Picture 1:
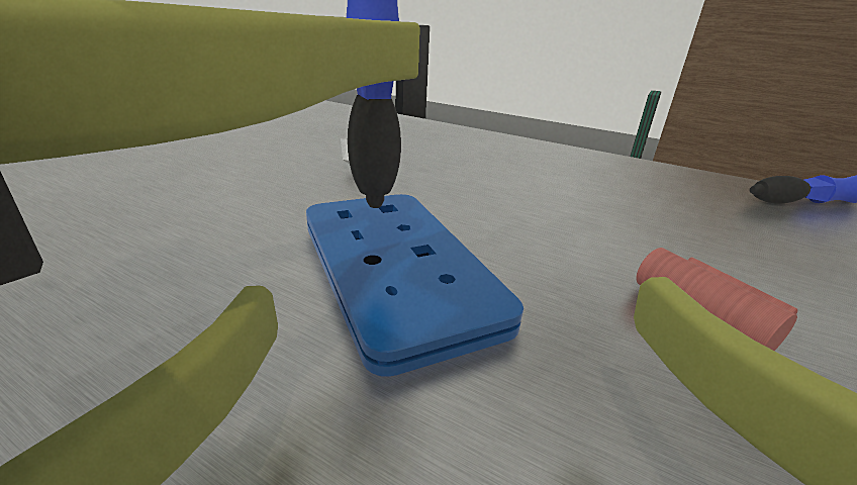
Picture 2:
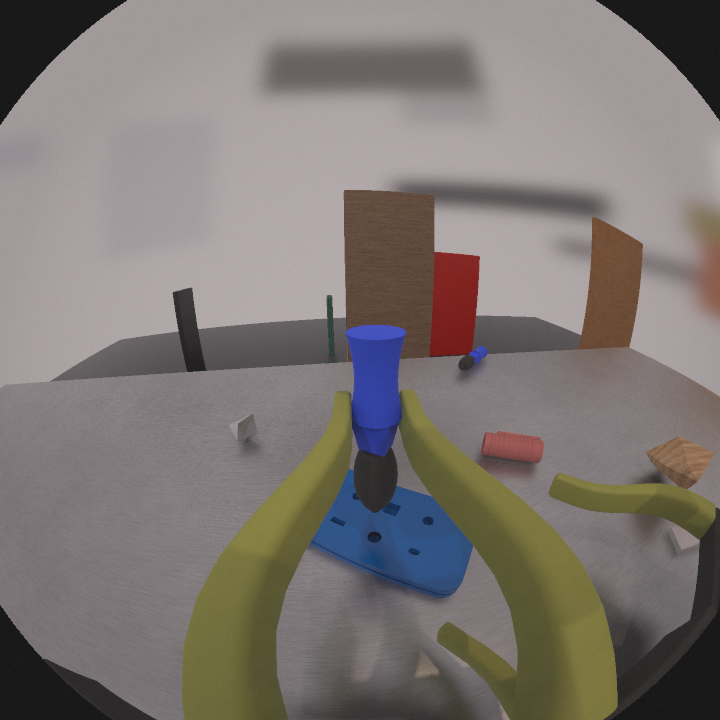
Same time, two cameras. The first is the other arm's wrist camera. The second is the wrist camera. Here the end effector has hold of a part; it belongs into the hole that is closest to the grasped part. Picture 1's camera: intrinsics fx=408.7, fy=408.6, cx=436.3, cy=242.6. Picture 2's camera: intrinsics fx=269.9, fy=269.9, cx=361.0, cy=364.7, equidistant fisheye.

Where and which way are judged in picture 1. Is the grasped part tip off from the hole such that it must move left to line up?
yes
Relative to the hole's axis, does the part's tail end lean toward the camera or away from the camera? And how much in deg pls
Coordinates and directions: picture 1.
away, 0.9 degrees
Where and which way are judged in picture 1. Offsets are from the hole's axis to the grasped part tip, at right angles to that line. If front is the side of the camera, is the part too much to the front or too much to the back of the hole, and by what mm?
Too much to the back, 2 mm.
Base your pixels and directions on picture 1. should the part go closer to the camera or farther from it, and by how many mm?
closer to the camera, 2 mm
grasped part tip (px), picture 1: (375, 205)
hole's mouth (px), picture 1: (372, 259)
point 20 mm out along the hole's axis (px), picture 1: (371, 216)
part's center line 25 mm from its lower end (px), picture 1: (374, 142)
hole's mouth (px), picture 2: (374, 537)
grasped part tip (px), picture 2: (375, 509)
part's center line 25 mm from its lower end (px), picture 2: (375, 474)
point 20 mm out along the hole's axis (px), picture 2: (375, 517)
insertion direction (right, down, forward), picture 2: [0.01, 0.93, 0.37]
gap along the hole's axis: 24 mm
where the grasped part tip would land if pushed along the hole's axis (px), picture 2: (374, 533)
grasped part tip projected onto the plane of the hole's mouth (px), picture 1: (376, 257)
